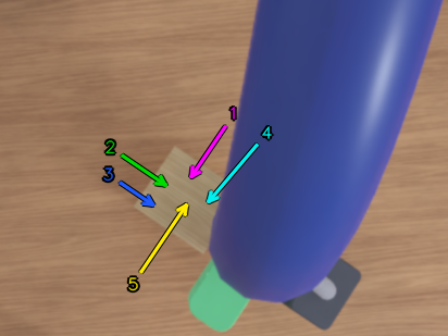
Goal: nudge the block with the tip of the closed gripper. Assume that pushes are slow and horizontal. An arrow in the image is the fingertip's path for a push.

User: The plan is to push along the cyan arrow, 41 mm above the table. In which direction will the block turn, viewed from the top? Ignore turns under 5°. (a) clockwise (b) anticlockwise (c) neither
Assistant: a
